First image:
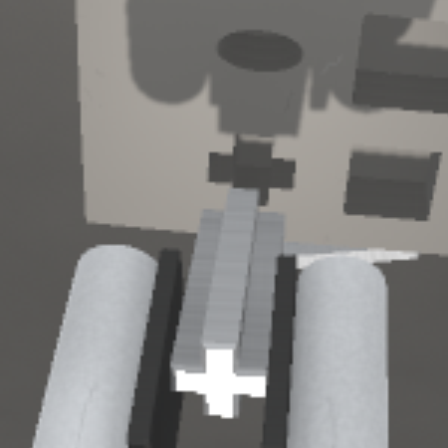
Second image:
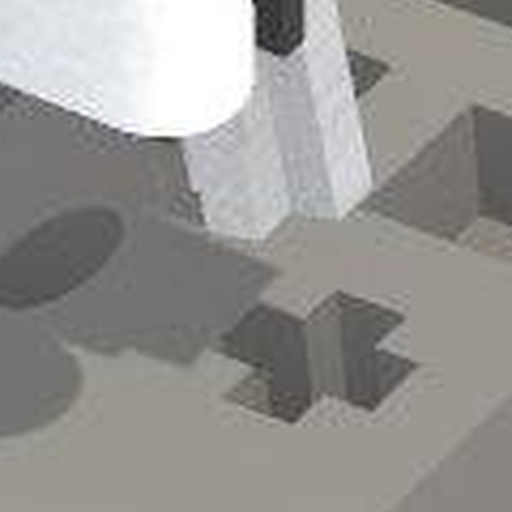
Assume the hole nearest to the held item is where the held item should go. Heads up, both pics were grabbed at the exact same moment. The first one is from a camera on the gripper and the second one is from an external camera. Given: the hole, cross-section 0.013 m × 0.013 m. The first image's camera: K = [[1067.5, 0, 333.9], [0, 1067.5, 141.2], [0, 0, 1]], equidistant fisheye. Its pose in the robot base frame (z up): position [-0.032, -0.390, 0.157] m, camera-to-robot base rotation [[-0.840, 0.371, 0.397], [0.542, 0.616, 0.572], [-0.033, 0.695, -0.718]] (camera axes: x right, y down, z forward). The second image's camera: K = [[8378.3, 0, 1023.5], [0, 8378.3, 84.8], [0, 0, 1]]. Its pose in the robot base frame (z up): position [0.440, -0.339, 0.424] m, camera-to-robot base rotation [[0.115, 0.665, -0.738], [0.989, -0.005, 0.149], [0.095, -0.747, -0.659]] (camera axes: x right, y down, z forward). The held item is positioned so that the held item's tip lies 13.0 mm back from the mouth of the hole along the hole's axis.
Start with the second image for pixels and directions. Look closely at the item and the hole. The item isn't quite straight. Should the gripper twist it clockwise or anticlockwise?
clockwise

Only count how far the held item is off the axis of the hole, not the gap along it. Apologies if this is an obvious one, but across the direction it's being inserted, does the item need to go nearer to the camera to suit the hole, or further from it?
nearer

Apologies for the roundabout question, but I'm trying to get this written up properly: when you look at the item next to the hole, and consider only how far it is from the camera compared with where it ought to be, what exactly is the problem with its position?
It's too far from the camera

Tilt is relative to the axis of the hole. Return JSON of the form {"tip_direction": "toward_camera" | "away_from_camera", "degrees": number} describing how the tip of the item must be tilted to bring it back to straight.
{"tip_direction": "away_from_camera", "degrees": 4}
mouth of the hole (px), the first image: [251, 171]
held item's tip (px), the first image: [244, 221]
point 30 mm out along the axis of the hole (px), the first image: [233, 313]
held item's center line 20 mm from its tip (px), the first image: [230, 310]
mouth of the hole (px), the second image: [314, 356]
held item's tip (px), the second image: [283, 194]
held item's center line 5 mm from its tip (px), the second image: [270, 131]
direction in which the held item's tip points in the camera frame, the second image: [0.12, 0.82, 0.56]
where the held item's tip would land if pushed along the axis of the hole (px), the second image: [299, 351]
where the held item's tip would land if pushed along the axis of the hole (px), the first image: [251, 164]

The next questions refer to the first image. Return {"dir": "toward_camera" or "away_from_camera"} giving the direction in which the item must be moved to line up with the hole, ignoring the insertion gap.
{"dir": "away_from_camera"}
